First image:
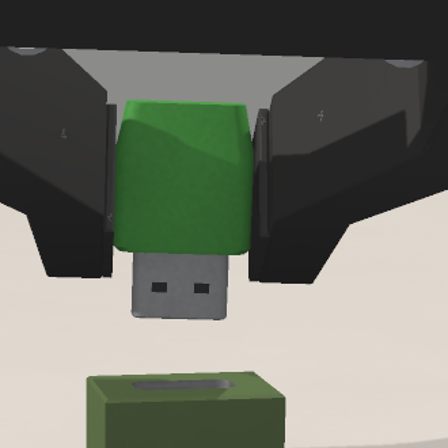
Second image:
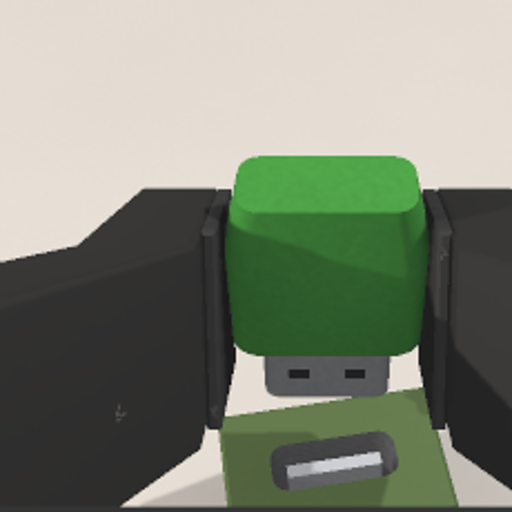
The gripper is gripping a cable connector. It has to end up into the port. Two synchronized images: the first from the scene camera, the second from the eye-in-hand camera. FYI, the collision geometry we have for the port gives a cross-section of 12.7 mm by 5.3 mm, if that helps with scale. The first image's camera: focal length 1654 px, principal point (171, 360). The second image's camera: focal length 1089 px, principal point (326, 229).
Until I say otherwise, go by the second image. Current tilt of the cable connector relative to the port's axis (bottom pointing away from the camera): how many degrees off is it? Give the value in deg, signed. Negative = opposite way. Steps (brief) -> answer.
If it were straight, the cable connector would be seen about 36° from end-on
It's seen about 35° from end-on
Its top leans 36 - 35 = 1° closer to the camera, so its bottom points farther from the camera
Answer: 1
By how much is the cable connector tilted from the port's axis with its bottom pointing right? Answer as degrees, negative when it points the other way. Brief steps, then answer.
Bottom at (326, 379)
20 mm back along its center line: (326, 240)
If it were straight, that would be at (322, 238)
The difference has a component of 4.6 px right
At about 11.79 px/mm, that's 4.6 / 11.79 = 0.4 mm
Its top leans asin(0.4 / 20) = 1° that way, so its bottom points left
Answer: -1
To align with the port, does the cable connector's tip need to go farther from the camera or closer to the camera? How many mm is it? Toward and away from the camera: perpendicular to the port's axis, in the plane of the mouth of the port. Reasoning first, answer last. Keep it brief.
The second image: bottom at (326, 379), port at (334, 460)
The first image: bottom at (178, 316), port at (183, 384)
Let g be the gap along the axis, d the offset away from the second image's camera, and s the offset to the right in the second image
s ≈ -0.5 mm
In the second image it looks 7.8 mm out along the axis: 0.53 g + 0.85 d = 7.8
In the first image it looks 8.6 mm out along the axis: 0.98 g + 0.2 d + 0.01 s = 8.6
Solving: g = 7.9 mm, d = 4.2 mm
Answer: 4.2 mm closer
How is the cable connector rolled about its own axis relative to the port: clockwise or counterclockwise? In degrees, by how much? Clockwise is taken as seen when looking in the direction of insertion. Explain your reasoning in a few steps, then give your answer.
Across its bottom, its midline runs from (265, 379) to (387, 379)
Matched to the port, that would run from (266, 387) to (386, 370)
So it's rolled about 9° clockwise
Answer: 9° clockwise
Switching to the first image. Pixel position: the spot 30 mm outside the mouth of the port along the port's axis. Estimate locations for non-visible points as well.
(187, 142)
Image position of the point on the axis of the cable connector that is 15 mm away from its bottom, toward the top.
(182, 197)
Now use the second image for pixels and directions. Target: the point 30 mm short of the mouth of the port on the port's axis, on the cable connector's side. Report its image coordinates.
(328, 259)
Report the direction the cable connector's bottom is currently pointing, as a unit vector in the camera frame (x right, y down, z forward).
[0.00, 0.69, 0.73]
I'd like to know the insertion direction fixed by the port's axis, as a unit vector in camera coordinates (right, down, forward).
[0.02, 0.69, 0.72]
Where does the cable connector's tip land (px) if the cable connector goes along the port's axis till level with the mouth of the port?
(328, 424)
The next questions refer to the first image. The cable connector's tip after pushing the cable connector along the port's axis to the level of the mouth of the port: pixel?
(177, 377)
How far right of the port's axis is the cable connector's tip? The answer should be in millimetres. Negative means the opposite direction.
-0.8
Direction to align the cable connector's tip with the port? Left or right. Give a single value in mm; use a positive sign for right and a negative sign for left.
0.8
